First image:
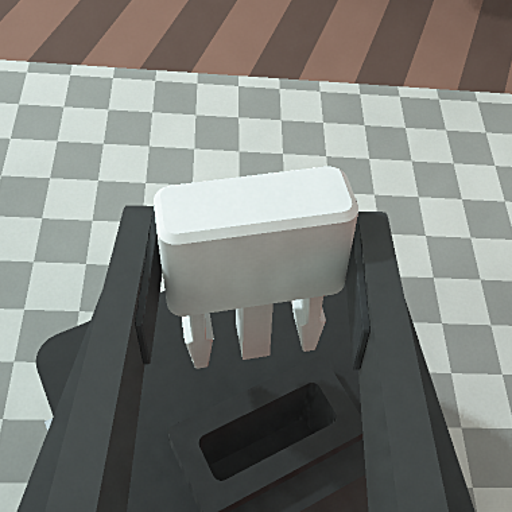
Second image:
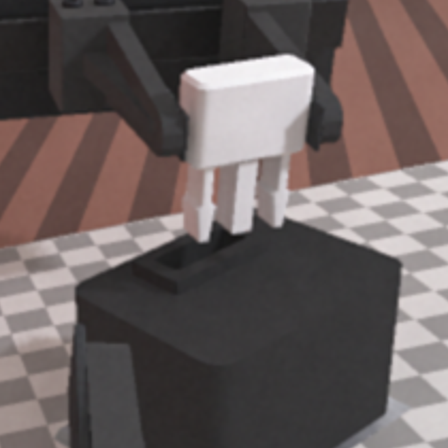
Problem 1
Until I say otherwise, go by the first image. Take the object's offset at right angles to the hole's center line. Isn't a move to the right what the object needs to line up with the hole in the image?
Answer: Yes
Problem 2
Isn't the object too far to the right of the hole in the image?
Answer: No
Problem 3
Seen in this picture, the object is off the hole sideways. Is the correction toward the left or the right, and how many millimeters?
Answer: Toward the right, 6 mm
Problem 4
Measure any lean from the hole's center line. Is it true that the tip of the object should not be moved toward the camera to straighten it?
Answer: Yes
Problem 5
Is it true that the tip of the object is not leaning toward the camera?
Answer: No
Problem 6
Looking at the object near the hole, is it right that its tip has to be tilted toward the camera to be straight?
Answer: No
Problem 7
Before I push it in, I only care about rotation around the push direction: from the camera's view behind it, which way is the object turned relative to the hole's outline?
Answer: Clockwise
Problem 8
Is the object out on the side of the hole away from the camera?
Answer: Yes
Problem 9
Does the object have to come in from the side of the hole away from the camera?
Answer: Yes
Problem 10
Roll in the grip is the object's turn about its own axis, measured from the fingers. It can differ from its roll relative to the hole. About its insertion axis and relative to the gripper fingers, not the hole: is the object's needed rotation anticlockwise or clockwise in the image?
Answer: clockwise
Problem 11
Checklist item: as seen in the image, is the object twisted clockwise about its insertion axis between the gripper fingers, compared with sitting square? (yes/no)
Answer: No
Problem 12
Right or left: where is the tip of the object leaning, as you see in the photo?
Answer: right
